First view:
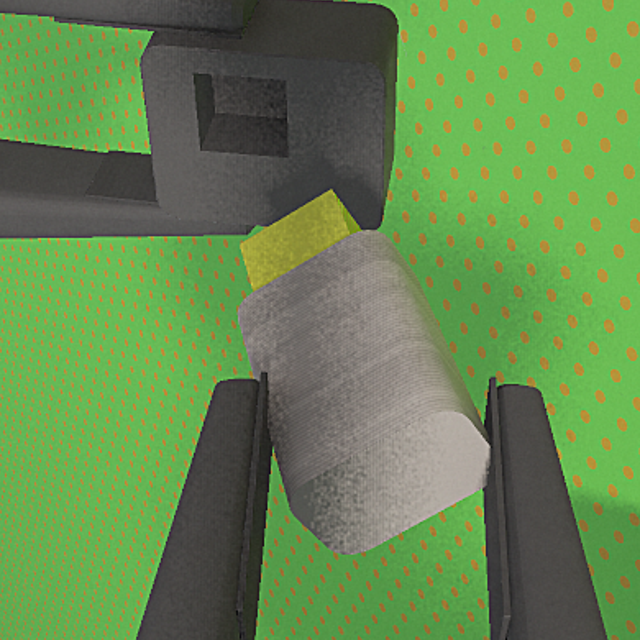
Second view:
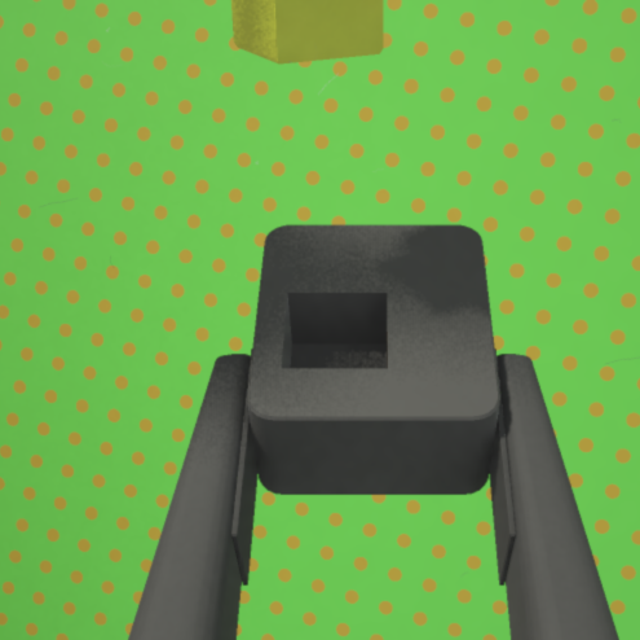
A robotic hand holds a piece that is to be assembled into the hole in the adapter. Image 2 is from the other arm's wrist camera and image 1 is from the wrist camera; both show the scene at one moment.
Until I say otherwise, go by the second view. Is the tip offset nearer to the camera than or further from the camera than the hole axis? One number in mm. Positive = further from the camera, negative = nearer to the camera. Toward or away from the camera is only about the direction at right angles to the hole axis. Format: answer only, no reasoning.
+14.9
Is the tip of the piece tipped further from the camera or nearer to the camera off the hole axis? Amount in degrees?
nearer, 22 deg
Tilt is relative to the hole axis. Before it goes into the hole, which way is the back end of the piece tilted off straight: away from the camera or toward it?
The back end is tilted 22° away from the camera.
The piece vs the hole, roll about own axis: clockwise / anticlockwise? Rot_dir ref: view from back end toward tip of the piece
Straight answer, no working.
anticlockwise
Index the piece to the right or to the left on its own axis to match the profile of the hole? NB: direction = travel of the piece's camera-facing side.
left
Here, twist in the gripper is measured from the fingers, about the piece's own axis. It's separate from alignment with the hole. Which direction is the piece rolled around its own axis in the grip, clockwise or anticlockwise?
anticlockwise
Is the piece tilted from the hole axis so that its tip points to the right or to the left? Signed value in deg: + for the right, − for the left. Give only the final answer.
-1
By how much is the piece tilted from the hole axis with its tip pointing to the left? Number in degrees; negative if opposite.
+1
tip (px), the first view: (310, 247)
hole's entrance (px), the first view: (241, 116)
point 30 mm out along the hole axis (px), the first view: (193, 251)
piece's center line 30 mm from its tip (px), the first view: (375, 427)
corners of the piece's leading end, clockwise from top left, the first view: (242, 242), (329, 189), (376, 252), (292, 301)
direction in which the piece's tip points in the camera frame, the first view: [-0.25, -0.65, 0.72]
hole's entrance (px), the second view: (335, 329)
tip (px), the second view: (307, 50)
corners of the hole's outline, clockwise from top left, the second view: (287, 292), (387, 292), (388, 368), (281, 368)
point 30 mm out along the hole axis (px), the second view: (327, 132)
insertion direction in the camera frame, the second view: [0.00, 0.68, 0.73]
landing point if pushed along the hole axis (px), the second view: (318, 250)
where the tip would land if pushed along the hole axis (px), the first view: (345, 107)
